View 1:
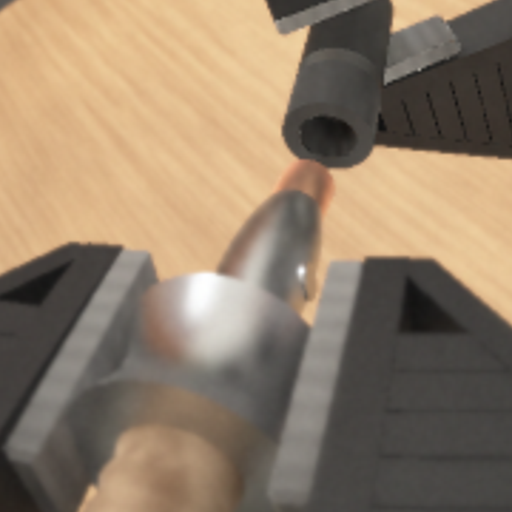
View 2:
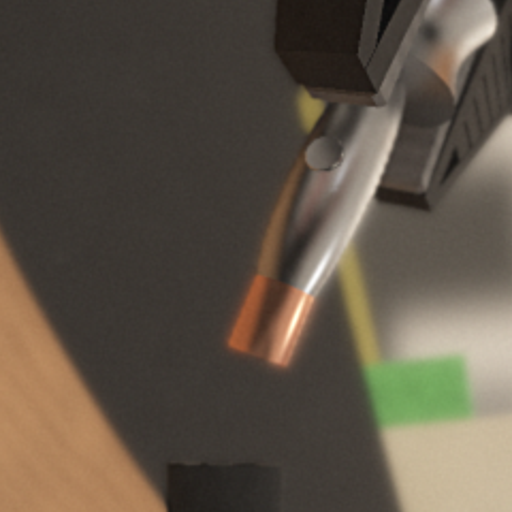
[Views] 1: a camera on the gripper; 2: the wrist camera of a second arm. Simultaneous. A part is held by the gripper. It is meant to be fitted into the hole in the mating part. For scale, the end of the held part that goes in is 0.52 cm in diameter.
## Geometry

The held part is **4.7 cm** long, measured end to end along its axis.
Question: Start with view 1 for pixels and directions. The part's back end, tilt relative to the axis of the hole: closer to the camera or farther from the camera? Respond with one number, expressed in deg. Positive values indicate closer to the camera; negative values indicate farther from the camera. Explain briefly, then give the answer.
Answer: If it were straight, the part would be seen about 49° from end-on
It's seen about 31° from end-on
Its back end leans 49 - 31 = 18° closer to the camera, so its leading end points farther from the camera
=> 18
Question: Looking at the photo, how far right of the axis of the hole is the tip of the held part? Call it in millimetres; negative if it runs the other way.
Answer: -0.9
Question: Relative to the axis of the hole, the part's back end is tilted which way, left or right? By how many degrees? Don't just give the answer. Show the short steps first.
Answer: Leading end at (308, 183)
30 mm back along its center line: (205, 411)
If it were straight, that would be at (249, 497)
The difference has a component of 51.9 px left
At about 15.57 px/mm, that's 51.9 / 15.57 = 3.3 mm
Its back end leans asin(3.3 / 30) = 6° that way, so its leading end points right
=> Left, 6°
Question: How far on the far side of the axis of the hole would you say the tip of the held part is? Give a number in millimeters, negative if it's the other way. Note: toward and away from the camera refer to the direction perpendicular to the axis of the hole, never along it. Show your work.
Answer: View 1: leading end at (308, 183), hole at (327, 137)
View 2: leading end at (256, 357), hole at (225, 463)
Let g be the gap along the axis, d the offset away from view 1's camera, and s the offset to the right in view 1
s ≈ -0.9 mm
In view 1 it looks 4.5 mm out along the axis: 0.72 g + 0.69 d + 0.01 s = 4.5
In view 2 it looks 8.3 mm out along the axis: 1.0 g + 0.02 d - 0.02 s = 8.3
Solving: g = 8.3 mm, d = -2.2 mm
=> -2.2
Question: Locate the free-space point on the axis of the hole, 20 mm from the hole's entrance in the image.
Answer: (295, 304)
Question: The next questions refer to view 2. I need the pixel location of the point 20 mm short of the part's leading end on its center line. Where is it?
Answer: (353, 133)
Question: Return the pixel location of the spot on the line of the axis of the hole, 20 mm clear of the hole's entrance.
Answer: (241, 219)
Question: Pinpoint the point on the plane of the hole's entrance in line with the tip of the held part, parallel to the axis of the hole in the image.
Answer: (252, 464)
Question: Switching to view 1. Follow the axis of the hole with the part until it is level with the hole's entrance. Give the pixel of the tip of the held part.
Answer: (321, 120)
